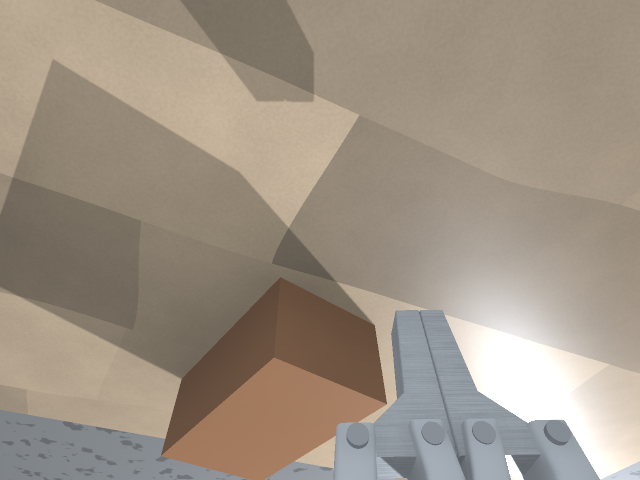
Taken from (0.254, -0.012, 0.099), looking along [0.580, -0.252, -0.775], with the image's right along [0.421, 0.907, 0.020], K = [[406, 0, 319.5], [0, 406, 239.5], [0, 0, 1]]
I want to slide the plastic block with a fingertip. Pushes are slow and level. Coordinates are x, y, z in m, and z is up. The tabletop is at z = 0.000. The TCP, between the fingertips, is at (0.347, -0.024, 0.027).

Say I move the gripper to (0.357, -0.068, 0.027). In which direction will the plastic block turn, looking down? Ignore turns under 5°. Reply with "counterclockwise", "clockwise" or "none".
counterclockwise

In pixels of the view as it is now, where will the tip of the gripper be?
(292, 379)

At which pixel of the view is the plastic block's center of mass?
(269, 389)

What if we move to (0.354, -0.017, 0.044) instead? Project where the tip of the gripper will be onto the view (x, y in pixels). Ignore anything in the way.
(463, 382)

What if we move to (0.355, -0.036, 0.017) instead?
(380, 322)
